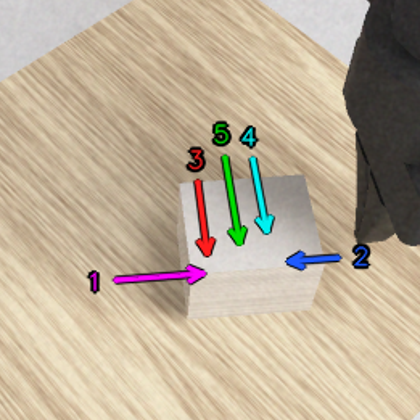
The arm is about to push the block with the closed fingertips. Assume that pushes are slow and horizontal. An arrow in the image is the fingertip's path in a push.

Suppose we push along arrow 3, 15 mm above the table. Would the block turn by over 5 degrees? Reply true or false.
true
